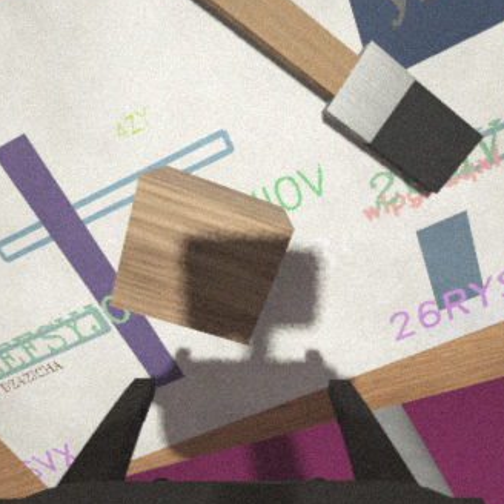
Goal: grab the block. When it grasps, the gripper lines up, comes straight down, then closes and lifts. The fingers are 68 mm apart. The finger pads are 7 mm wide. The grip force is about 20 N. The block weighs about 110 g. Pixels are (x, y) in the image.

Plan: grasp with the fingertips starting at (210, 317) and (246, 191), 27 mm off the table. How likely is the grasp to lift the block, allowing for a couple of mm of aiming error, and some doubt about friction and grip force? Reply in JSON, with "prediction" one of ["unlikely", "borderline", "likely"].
{"prediction": "likely"}
